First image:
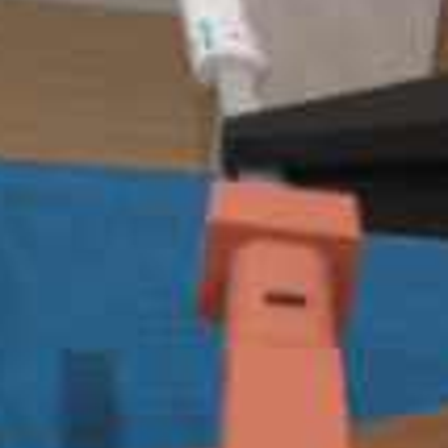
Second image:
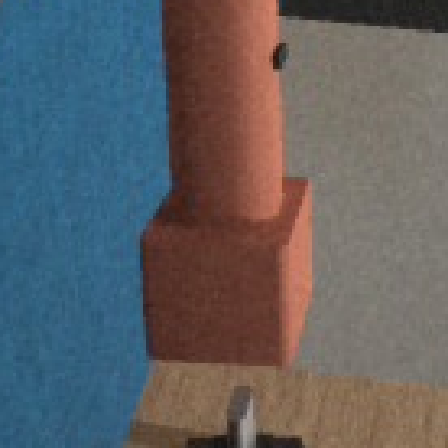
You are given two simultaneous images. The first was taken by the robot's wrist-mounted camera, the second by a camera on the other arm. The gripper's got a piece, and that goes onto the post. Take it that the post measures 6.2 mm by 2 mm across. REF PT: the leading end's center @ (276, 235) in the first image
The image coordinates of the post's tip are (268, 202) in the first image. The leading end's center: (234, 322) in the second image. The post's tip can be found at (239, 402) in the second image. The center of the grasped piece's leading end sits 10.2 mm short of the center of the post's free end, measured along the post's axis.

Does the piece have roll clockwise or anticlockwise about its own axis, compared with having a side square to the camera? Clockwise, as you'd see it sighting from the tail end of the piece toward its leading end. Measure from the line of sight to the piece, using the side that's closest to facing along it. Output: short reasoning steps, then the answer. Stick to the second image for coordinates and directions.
Across its leading end, its midline runs from (166, 318) to (302, 324)
Square to the camera, that would run from (164, 324) to (303, 318)
So it's rolled about 11° clockwise
Answer: clockwise
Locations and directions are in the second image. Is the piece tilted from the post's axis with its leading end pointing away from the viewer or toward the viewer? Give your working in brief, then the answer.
If it were straight, the piece would be seen about 56° from end-on
It's seen about 63° from end-on
Its tail end leans 63 - 56 = 7° away from the viewer, so its leading end points toward the viewer
Answer: toward
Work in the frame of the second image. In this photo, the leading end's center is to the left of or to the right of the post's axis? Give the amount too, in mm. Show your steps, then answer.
Leading end at (234, 322), post at (239, 402)
Gap along the axis ≈ 10.2 mm
Pushed straight on, it lands at (237, 402)
Its miss has a component of 2.1 px to the left
Scale that way ≈ 9.86 px/mm
Offset = 2.1 / 9.86 = 0.2 mm
Answer: left, 0.2 mm
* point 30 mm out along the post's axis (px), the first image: (298, 306)
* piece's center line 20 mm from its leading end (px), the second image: (225, 132)
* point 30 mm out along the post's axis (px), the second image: (228, 142)
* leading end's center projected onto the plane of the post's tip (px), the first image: (267, 203)
